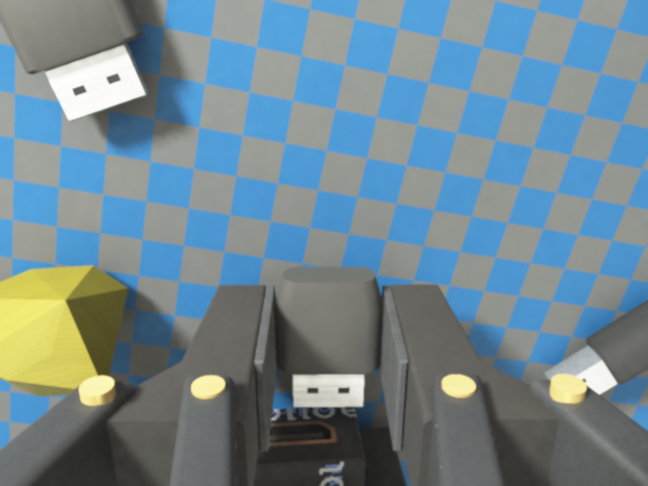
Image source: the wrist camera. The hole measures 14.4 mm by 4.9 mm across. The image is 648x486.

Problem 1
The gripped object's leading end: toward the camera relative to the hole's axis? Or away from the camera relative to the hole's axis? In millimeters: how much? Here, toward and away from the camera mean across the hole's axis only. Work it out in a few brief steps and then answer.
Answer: Tip at (328, 400), hole at (295, 433)
Gap along the axis ≈ 6.2 mm
Pushed straight in, it lands at (327, 425)
Its miss has a component of 7.8 px away from the camera
Scale that way ≈ 3.27 px/mm
Offset = 7.8 / 3.27 = 2.4 mm
So: 2.4 mm away

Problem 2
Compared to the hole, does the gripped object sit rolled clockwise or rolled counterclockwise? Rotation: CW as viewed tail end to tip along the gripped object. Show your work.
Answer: Across its tip, its midline runs from (293, 400) to (362, 400)
Matched to the hole, that would run from (294, 402) to (361, 398)
So it's rolled about 5° clockwise
So: clockwise

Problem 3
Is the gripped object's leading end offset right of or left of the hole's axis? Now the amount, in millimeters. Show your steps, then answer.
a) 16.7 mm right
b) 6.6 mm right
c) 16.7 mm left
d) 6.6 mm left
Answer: Tip at (328, 400), hole at (295, 433)
Gap along the axis ≈ 6.2 mm
Pushed straight in, it lands at (327, 425)
Its miss has a component of 32.1 px right
Scale that way ≈ 4.83 px/mm
Offset = 32.1 / 4.83 = 6.6 mm
So: b

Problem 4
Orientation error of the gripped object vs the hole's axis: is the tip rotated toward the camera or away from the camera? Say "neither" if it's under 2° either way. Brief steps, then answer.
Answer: If it were straight, the gripped object would be seen about 52° from end-on
It's seen about 52° from end-on
Its tail end leans 52 - 52 = 0°
So: neither
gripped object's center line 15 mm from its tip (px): (328, 338)
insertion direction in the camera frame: [0.00, 0.92, 0.39]
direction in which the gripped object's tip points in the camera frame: [0.00, 0.92, 0.39]
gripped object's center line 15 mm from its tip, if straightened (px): (328, 338)
